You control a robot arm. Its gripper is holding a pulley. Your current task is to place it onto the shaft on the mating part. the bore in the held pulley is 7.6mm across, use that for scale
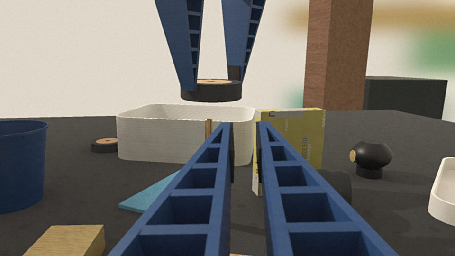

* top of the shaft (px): (208, 118)
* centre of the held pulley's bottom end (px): (211, 97)
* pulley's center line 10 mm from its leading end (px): (211, 85)
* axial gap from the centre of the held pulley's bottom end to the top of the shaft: 16.8 mm
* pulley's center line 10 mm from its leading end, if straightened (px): (211, 85)
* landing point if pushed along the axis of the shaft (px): (211, 117)
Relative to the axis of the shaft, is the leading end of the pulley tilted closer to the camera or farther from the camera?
farther
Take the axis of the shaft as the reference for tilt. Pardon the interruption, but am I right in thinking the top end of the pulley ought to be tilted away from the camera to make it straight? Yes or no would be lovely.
Yes
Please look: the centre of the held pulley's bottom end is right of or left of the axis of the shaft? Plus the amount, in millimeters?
right, 2.1 mm
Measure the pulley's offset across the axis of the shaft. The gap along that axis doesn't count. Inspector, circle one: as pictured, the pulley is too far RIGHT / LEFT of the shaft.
Right
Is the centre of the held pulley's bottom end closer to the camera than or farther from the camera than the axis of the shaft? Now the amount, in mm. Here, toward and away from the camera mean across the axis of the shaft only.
Unclear from this view: probably between 6.0 mm closer and 13.0 mm farther. A closer look or another angle would help.
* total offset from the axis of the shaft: 4.4 mm
